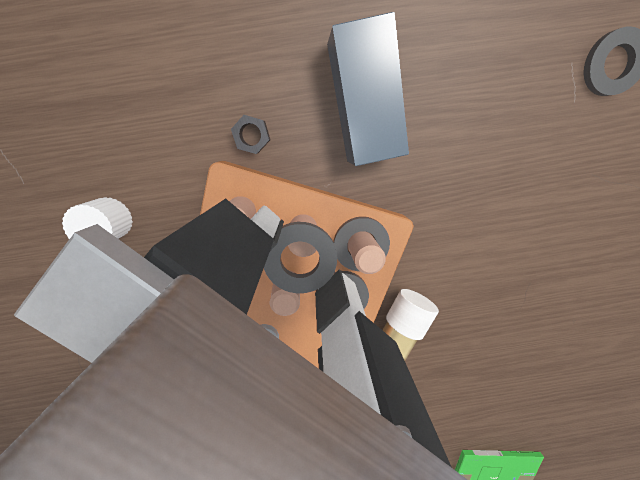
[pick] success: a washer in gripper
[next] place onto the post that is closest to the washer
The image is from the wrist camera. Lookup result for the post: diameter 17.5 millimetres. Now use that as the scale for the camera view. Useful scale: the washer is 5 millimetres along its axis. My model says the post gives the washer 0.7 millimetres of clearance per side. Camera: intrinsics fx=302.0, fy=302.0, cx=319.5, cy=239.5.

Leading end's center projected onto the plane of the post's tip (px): (300, 246)
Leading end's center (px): (300, 256)
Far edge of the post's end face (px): (303, 254)
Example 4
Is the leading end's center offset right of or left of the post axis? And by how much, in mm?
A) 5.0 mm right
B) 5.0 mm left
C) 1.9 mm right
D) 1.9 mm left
D
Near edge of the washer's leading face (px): (299, 221)
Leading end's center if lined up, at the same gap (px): (304, 252)
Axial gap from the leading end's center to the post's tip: 13.6 mm
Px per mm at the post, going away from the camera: 1.8
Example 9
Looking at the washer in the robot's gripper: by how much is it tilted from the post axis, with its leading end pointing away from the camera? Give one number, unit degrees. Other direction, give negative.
0
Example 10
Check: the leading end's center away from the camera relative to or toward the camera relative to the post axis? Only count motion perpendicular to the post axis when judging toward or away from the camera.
Away
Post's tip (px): (303, 243)
